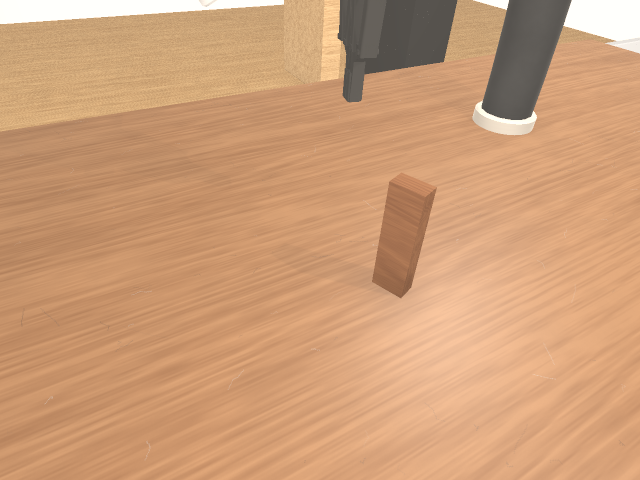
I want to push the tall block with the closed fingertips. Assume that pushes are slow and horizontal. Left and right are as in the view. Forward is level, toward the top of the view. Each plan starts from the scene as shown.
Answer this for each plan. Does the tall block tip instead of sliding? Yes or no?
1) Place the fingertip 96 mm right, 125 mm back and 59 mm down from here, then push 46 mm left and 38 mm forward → Yes
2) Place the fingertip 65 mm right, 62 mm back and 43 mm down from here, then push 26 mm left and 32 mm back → Yes
